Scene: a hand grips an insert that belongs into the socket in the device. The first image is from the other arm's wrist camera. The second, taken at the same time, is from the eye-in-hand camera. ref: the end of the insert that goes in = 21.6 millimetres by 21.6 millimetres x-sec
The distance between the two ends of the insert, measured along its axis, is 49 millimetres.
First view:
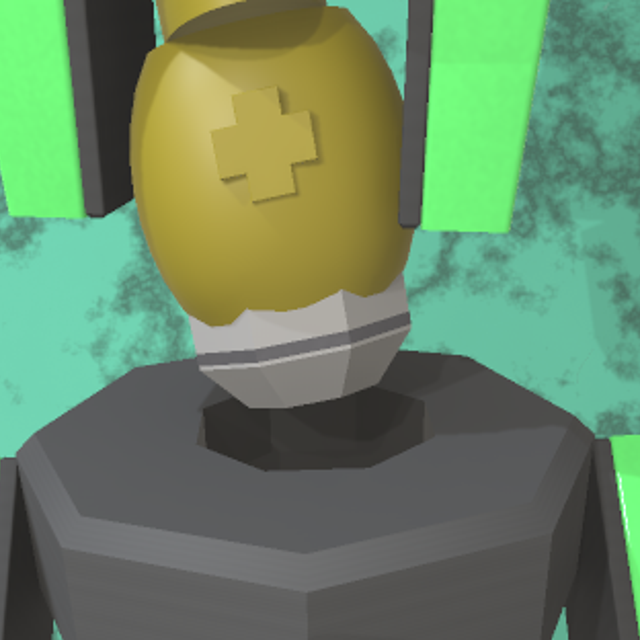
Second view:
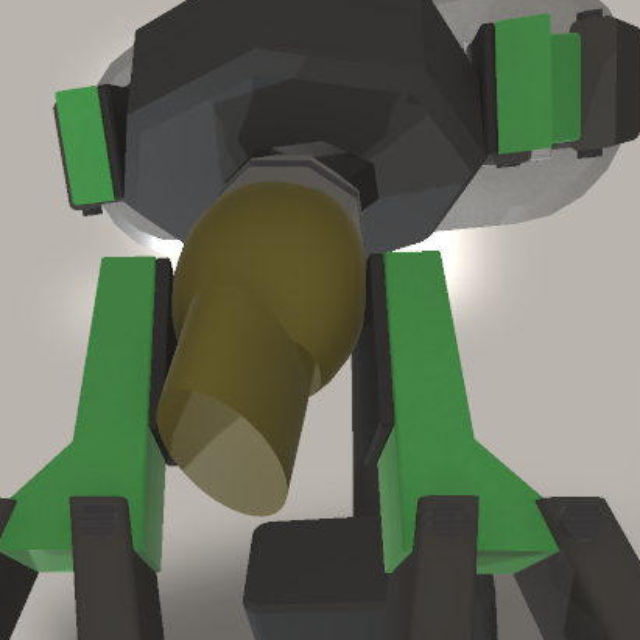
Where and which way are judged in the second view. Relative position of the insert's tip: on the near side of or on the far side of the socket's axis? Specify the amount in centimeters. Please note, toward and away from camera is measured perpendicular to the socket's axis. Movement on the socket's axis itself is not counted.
near side, 0.37 cm
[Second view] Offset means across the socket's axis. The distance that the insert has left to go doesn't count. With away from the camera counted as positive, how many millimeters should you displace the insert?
3.7 mm
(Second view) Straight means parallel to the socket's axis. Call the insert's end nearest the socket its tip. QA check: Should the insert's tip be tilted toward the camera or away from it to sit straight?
The tip should be tilted 10° toward the camera.
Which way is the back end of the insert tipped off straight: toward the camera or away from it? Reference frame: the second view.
The back end is tipped toward the camera.
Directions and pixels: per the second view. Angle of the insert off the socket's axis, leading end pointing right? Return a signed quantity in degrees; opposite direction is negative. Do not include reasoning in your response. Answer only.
11
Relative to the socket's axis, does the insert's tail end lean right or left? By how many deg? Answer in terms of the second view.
left, 11 degrees
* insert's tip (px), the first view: (313, 391)
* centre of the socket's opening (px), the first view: (314, 422)
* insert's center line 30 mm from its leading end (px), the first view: (256, 83)
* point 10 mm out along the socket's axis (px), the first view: (312, 326)
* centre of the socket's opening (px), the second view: (302, 190)
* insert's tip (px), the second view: (298, 187)
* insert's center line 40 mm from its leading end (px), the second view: (240, 403)
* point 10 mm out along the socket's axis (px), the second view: (302, 243)
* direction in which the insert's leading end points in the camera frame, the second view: [0.24, -0.85, 0.47]
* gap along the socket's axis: 0.19 cm
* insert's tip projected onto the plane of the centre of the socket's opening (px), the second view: (298, 177)
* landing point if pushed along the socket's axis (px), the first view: (313, 408)
